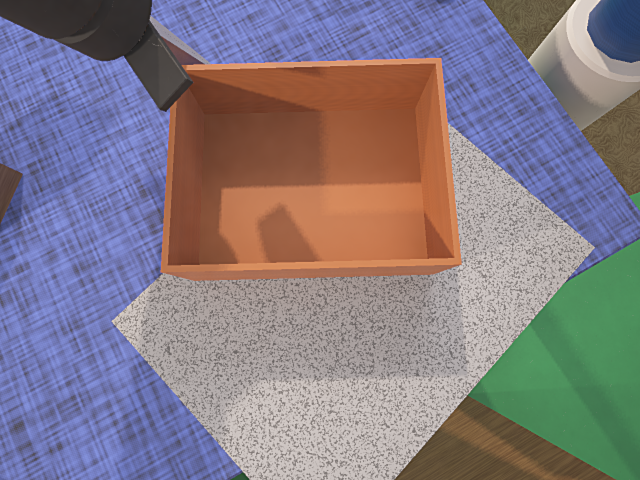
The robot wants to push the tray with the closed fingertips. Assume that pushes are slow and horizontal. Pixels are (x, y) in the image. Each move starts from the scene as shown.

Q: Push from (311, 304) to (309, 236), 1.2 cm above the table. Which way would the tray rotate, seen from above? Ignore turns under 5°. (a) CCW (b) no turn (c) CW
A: b

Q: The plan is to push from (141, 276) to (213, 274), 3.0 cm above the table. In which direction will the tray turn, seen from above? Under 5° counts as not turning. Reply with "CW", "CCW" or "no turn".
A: CCW

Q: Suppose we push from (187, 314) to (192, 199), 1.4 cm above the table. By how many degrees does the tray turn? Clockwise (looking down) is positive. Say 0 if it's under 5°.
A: 24

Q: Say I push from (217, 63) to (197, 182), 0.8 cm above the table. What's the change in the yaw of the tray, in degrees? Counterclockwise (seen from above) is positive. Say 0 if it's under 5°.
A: 31

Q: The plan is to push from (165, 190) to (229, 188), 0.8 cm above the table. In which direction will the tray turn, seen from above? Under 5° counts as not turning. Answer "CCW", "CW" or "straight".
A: straight

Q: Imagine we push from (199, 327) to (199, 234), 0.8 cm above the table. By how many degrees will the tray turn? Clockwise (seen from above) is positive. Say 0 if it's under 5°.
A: 14
